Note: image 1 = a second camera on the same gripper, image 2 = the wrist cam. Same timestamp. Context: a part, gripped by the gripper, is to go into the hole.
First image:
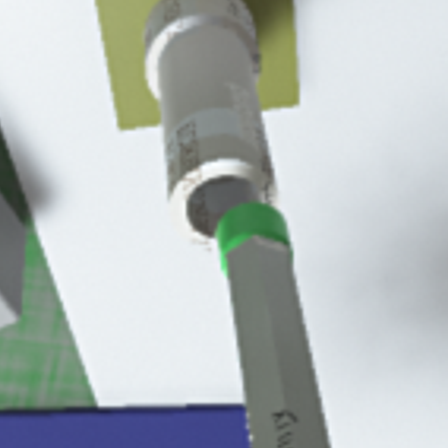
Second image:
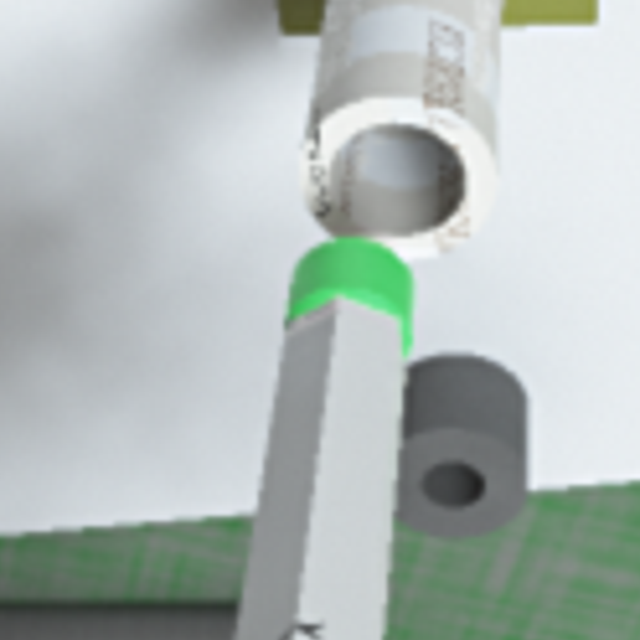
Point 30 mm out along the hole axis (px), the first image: (243, 331)
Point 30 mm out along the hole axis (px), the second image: (376, 401)
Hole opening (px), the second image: (397, 181)
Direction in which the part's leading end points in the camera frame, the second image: [0.00, -0.62, 0.78]
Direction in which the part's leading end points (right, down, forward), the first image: [-0.05, -0.65, 0.76]
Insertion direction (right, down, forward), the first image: [-0.05, -0.65, 0.76]
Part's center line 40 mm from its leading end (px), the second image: (312, 627)
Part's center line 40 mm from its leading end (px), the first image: (284, 415)
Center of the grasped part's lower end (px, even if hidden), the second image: (354, 280)
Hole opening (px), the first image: (224, 207)
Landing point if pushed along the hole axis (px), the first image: (244, 189)
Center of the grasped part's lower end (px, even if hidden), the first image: (251, 227)
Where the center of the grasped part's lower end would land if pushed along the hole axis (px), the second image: (362, 210)
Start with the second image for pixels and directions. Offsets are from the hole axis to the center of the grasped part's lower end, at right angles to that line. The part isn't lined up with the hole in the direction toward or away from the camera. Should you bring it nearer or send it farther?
Nearer
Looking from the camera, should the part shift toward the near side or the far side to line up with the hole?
Near side
